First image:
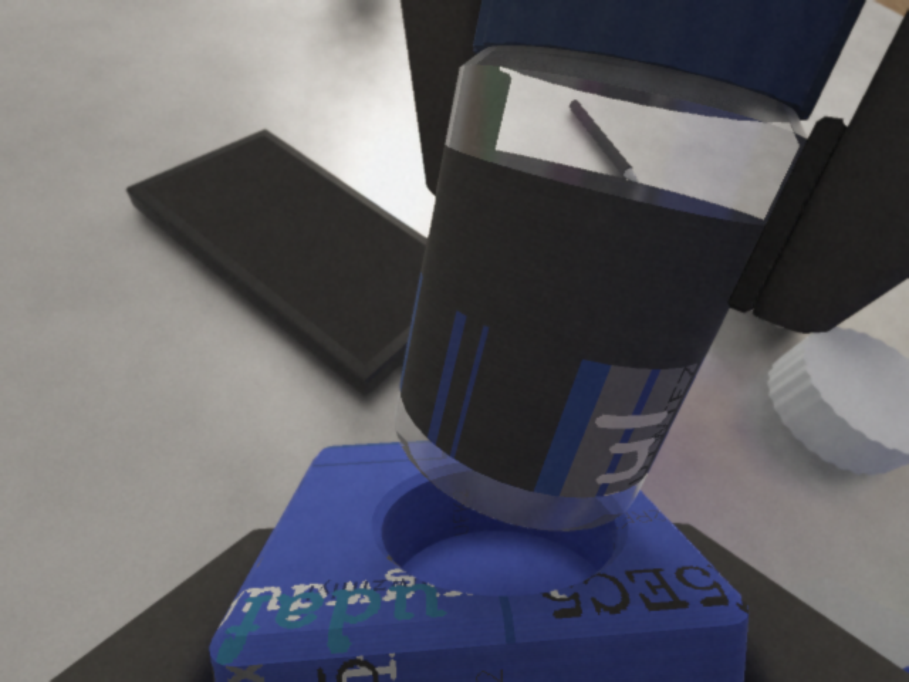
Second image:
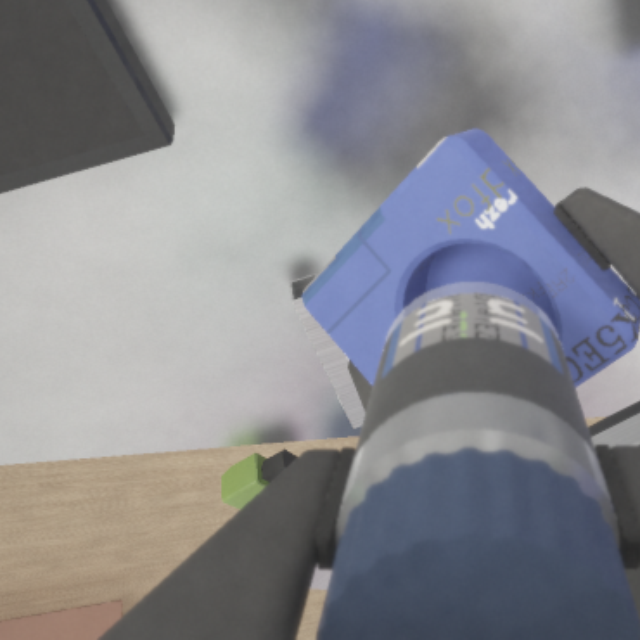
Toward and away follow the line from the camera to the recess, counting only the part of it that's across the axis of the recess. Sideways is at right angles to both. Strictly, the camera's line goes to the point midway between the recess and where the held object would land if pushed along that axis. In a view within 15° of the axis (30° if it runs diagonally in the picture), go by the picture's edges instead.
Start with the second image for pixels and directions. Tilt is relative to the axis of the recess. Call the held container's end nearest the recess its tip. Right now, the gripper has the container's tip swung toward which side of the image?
Left
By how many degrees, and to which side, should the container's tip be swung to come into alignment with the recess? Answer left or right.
18 degrees, right
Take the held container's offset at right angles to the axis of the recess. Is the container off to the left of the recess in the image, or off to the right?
It's off to the right.
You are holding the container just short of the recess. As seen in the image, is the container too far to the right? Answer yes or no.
Yes
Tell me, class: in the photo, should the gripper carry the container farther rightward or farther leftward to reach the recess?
It should carry it farther leftward.
